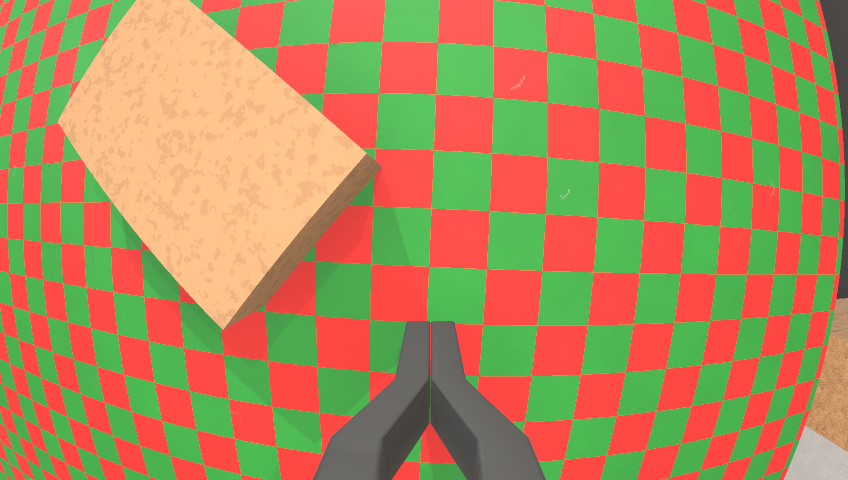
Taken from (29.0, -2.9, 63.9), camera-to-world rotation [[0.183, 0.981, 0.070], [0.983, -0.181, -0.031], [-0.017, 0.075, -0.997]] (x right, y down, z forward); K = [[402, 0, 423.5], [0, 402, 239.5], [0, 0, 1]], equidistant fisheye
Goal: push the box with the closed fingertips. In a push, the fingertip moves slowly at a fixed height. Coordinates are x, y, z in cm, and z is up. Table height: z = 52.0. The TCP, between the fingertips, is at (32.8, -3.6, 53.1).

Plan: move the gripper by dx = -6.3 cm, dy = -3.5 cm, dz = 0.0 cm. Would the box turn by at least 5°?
Yes

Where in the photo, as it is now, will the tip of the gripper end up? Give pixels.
(270, 154)

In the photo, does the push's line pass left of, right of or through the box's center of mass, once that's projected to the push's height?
Right of it

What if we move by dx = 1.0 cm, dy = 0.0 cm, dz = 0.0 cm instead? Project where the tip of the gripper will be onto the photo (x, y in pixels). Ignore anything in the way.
(436, 379)

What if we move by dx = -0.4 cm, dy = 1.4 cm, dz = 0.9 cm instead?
(481, 336)
